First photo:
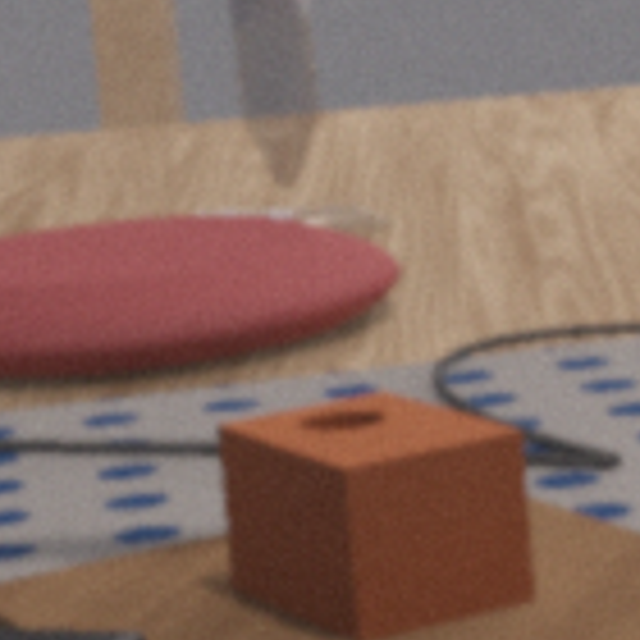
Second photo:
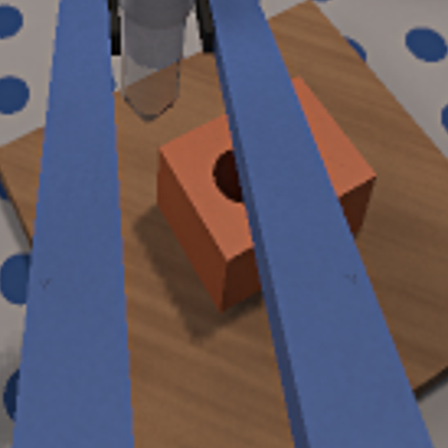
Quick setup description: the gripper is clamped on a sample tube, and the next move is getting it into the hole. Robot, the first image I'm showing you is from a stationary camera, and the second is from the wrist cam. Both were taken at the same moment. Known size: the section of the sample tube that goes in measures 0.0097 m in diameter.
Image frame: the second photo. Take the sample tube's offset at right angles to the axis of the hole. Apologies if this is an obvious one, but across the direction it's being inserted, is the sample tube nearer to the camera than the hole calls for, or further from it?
nearer
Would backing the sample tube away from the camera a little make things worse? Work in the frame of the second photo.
No
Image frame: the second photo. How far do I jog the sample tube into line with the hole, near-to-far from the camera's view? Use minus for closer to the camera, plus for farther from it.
+8 mm
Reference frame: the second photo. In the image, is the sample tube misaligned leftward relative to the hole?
Yes
